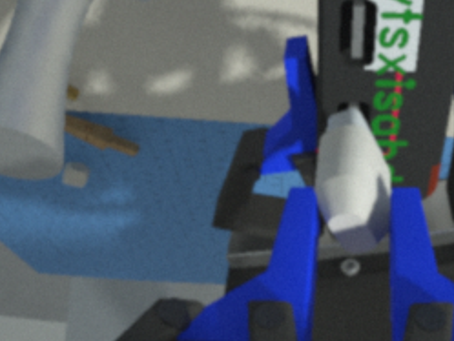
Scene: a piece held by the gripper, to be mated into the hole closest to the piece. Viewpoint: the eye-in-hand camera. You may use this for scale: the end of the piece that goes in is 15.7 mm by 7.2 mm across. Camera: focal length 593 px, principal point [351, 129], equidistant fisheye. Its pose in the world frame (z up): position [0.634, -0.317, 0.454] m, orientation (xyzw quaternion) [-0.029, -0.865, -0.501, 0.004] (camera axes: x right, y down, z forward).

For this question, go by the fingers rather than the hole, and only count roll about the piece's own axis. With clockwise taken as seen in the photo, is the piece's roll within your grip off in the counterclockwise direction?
Yes

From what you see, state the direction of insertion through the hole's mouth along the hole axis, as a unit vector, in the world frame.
[0.00, 0.36, -0.93]

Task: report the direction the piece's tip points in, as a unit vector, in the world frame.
[-0.05, 0.37, -0.93]

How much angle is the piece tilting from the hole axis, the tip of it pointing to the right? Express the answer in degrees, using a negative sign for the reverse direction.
3

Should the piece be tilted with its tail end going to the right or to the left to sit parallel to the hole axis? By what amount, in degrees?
Right, 3 degrees

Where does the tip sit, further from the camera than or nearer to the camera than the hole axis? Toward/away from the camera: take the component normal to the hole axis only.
Nearer

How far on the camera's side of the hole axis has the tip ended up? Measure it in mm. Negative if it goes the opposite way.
6.4

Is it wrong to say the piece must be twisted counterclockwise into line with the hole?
Yes

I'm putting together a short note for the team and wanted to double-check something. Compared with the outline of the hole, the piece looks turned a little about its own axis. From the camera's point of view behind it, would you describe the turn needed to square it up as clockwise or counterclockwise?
Clockwise
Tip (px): [356, 138]
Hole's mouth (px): [352, 129]
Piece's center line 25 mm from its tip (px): [353, 224]
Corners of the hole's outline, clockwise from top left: [337, 101], [371, 102], [367, 156], [335, 155]
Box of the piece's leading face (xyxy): [325, 106, 385, 168]
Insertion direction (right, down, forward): [-0.02, -0.63, 0.78]
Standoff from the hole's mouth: 10.9 mm
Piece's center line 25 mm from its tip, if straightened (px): [359, 224]
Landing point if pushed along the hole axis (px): [355, 108]
